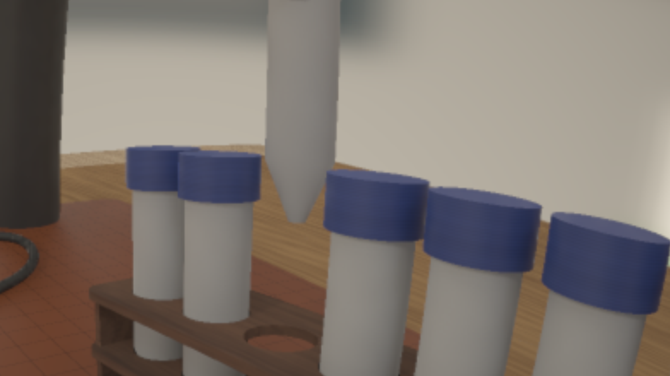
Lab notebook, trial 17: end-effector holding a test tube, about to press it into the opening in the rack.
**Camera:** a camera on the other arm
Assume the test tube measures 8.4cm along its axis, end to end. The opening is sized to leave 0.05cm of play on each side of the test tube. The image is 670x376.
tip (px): [296, 221]
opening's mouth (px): [280, 337]
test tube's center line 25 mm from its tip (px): [300, 133]
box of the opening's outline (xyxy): [243, 325, 318, 351]
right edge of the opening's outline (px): [318, 340]
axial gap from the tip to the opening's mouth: 28.7 mm
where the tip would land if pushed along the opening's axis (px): [290, 317]
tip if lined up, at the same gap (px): [287, 232]
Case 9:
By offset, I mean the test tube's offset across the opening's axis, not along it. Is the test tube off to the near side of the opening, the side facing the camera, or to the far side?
far
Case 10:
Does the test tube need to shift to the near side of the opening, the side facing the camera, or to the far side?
near
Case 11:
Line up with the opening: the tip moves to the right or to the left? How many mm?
2.4 mm left
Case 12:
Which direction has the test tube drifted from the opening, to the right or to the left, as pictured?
It has drifted to the right.
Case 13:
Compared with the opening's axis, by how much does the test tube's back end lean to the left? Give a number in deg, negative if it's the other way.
0.0
